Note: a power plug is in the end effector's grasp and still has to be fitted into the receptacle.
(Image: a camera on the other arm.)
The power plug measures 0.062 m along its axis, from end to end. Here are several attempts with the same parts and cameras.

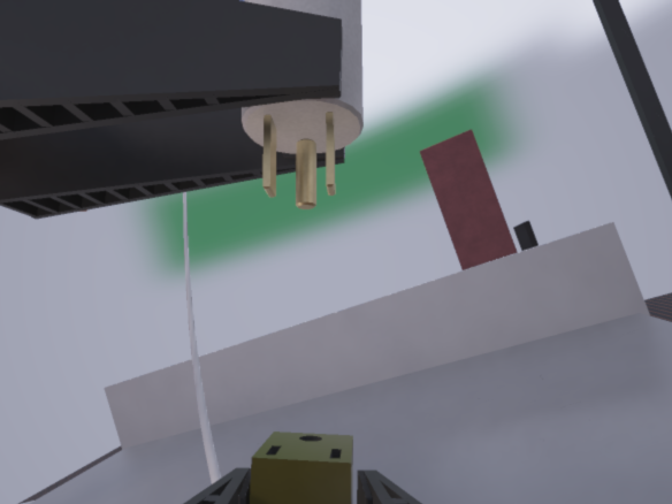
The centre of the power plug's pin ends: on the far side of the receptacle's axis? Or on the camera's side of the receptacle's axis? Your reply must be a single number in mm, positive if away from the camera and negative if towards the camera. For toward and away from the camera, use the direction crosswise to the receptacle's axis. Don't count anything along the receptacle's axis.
-5.5
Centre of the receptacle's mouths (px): [307, 445]

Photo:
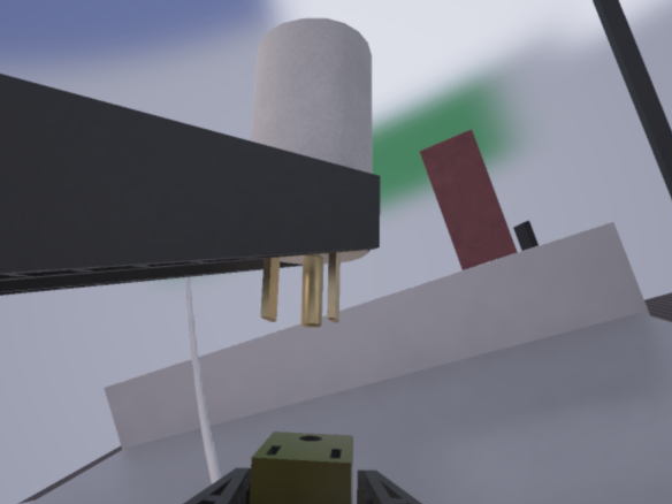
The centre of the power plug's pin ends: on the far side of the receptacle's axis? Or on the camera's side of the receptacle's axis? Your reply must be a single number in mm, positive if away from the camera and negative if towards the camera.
-7.9
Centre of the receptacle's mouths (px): [307, 445]

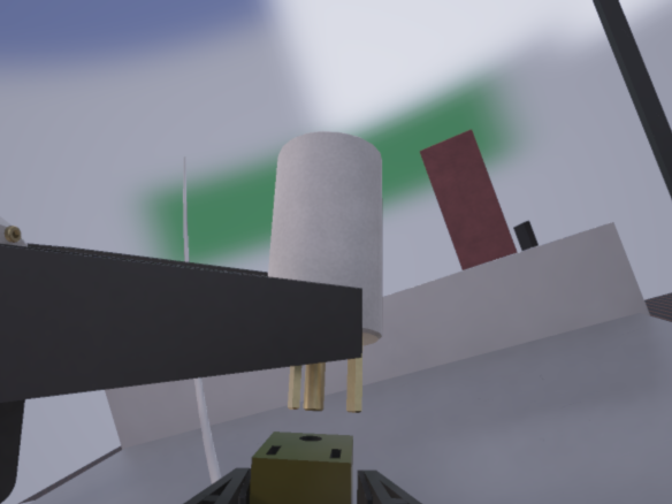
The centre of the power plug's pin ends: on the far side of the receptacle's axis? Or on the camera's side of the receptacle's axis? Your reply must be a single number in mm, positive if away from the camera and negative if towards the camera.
-0.6
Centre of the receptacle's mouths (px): [307, 445]

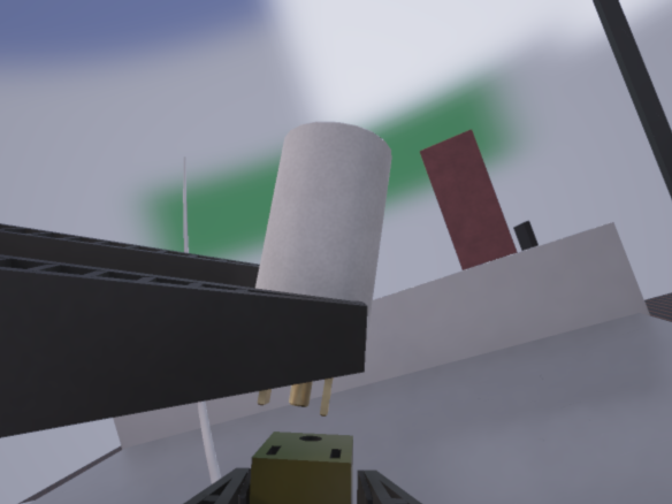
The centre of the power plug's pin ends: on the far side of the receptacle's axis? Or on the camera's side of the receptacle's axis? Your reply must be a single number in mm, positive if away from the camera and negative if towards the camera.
0.2
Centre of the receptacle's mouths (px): [307, 445]

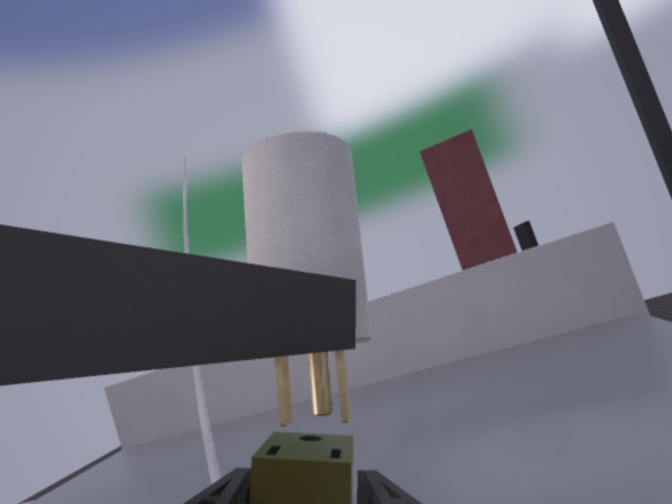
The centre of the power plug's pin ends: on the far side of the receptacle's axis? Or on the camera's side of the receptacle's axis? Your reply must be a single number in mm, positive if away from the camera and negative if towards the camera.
1.4
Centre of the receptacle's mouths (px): [307, 445]

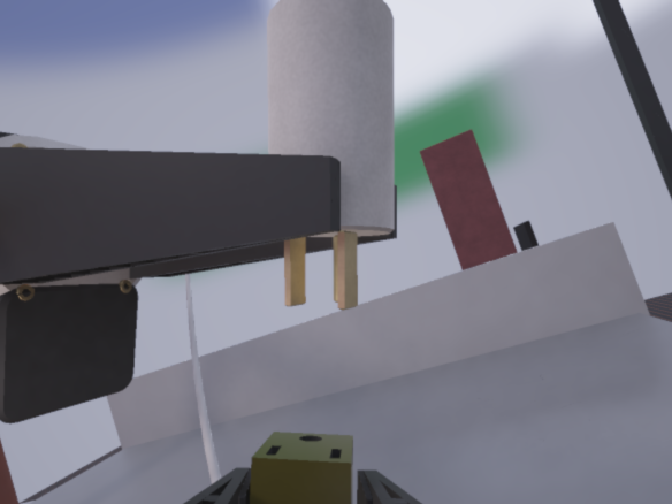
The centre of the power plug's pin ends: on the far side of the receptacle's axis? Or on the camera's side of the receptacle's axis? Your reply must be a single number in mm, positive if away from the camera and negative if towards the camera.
-0.3
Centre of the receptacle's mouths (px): [307, 445]

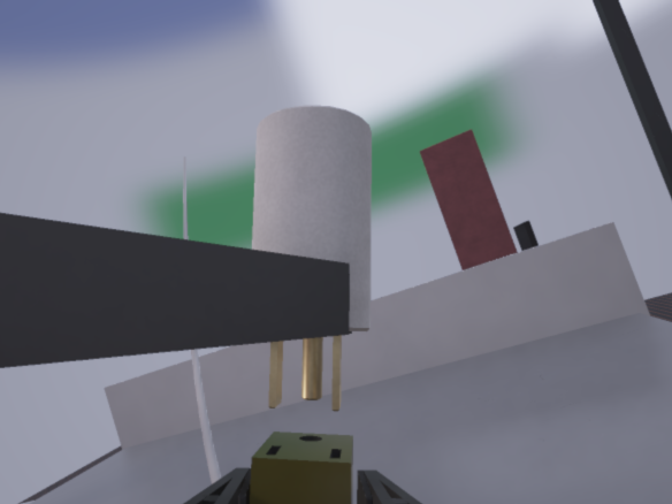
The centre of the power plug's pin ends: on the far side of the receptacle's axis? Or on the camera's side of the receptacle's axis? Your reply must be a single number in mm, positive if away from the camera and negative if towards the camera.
0.0
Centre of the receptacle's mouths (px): [307, 445]

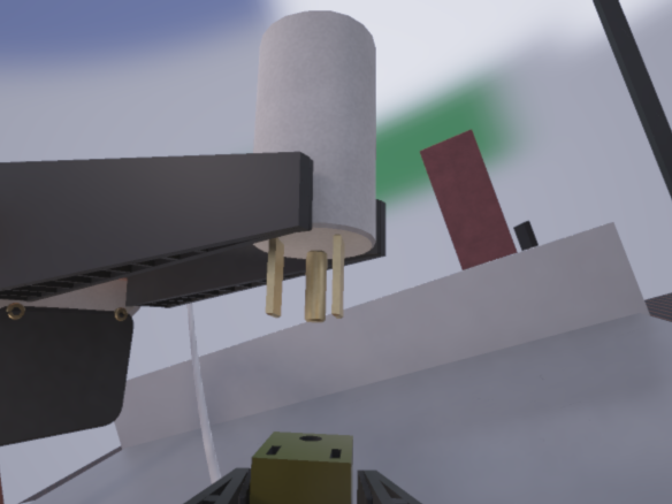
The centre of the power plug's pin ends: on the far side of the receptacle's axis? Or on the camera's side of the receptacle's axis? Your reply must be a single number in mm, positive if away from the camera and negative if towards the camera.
-7.4
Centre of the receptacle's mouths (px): [307, 445]
